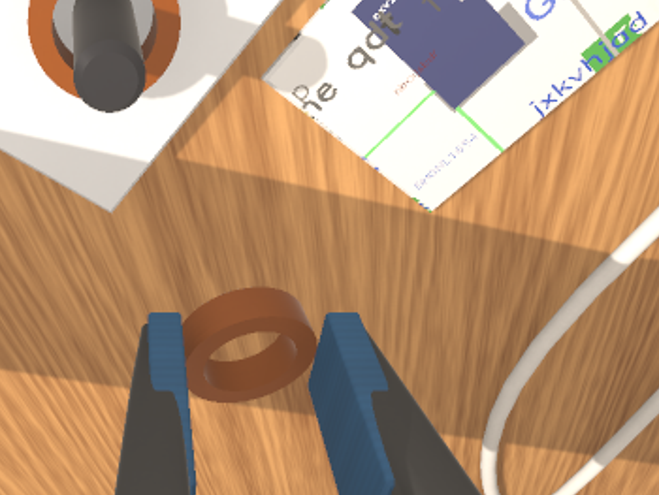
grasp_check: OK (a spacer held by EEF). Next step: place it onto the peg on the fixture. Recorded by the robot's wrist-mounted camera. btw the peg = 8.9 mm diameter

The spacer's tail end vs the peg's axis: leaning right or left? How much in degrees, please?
4.2° right
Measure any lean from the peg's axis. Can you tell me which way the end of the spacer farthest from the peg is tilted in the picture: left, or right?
Right
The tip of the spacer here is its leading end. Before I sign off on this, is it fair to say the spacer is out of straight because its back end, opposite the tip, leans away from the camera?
Yes
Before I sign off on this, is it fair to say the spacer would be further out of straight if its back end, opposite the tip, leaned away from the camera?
Yes
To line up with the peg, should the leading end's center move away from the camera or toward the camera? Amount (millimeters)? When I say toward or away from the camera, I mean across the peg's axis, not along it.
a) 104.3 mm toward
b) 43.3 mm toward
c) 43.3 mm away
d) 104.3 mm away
b
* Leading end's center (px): [239, 332]
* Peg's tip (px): [110, 81]
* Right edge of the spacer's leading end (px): [303, 315]
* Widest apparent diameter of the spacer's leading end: 133 px
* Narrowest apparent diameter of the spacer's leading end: 80 px
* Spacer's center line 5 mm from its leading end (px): [247, 356]
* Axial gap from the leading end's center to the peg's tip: 4.1 mm
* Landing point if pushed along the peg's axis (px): [234, 315]
